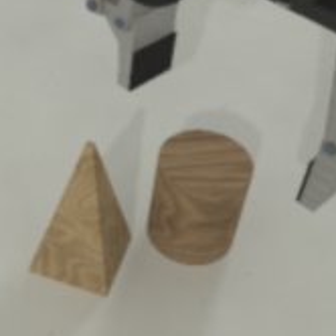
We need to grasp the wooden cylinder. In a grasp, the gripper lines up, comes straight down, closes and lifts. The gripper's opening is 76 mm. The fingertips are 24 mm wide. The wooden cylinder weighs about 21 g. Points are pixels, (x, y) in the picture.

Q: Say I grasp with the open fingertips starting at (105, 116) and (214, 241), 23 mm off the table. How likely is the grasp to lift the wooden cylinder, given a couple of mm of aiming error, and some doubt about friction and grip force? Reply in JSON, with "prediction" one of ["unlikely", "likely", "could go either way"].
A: {"prediction": "likely"}
